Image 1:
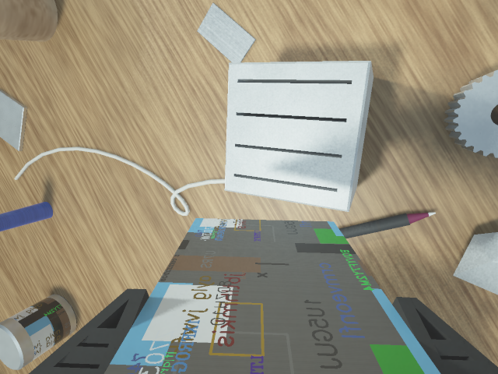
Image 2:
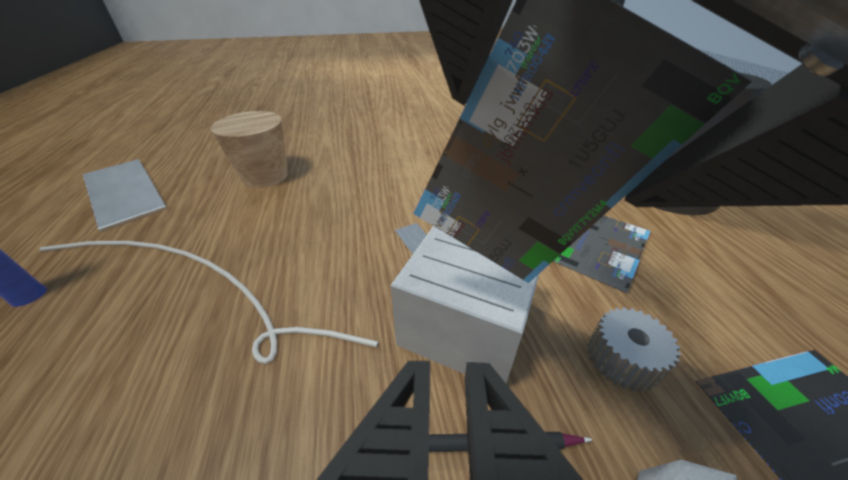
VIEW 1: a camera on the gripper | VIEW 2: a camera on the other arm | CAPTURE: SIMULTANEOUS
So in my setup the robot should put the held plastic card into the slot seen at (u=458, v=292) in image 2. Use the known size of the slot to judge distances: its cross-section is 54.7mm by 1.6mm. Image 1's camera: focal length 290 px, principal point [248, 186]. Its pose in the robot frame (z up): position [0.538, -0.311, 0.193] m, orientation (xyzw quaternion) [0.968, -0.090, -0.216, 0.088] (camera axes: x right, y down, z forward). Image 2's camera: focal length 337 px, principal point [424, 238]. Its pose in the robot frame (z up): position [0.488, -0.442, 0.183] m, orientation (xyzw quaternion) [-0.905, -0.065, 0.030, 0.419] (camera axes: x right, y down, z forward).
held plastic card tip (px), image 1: [264, 220]
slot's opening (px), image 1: [281, 182]
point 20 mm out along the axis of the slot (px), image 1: [268, 190]
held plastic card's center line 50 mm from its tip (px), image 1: [269, 300]
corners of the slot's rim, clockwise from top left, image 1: [235, 173], [335, 188], [335, 191], [234, 176]
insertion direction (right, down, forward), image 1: [0.40, -0.21, 0.89]
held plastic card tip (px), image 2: [470, 248]
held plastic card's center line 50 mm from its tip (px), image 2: [545, 149]
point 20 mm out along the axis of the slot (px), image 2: [461, 263]
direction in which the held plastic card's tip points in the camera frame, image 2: [-0.34, 0.61, 0.72]
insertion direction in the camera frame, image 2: [0.00, 0.76, 0.65]
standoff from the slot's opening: 37 mm
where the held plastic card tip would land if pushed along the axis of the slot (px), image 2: [463, 306]
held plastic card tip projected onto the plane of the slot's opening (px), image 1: [290, 197]
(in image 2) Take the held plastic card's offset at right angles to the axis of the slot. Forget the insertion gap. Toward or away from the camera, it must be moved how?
Away from the camera
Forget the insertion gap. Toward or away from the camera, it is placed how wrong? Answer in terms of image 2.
Too much toward the camera
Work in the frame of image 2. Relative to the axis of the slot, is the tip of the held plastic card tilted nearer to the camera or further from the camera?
further
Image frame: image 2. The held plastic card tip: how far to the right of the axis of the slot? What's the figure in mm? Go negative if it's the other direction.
3
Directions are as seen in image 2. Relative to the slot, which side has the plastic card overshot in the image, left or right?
Right
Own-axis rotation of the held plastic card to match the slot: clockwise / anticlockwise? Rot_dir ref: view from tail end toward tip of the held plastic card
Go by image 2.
clockwise
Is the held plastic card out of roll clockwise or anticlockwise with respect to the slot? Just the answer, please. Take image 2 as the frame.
anticlockwise
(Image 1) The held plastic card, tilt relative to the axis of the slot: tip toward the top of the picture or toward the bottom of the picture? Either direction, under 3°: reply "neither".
neither
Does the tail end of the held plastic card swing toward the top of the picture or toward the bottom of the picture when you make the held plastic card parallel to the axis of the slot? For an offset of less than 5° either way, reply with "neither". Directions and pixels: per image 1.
neither
